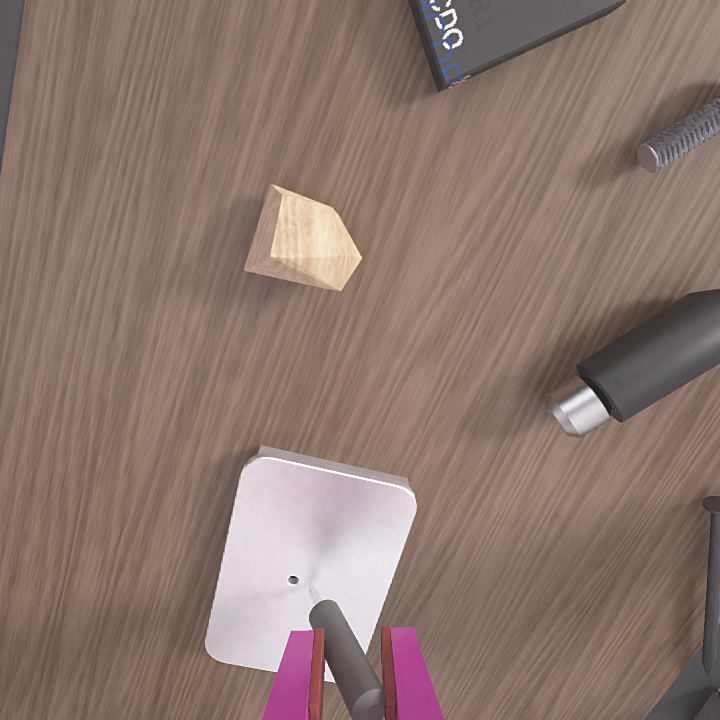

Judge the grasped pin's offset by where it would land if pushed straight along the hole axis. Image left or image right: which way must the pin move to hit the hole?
Image left
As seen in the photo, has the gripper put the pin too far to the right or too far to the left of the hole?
It has put it too far to the right.
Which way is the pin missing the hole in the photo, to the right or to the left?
It's missing it to the right.
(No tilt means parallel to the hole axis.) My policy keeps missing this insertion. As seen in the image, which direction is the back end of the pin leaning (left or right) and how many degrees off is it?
Right, 20 degrees
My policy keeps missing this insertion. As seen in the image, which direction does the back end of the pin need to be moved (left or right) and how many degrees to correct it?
Left, 20 degrees
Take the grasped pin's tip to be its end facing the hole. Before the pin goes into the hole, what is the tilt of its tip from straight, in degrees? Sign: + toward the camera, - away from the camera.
-12°
